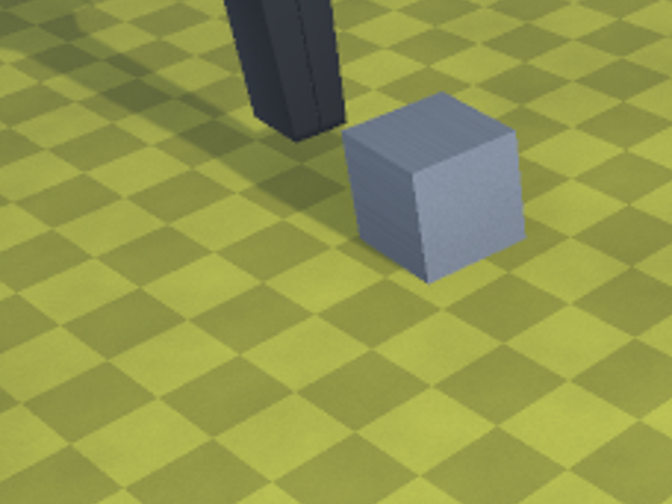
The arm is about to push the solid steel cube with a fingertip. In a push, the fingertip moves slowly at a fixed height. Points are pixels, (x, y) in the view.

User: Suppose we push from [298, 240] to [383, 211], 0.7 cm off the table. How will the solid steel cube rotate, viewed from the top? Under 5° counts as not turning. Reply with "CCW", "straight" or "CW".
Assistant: CW
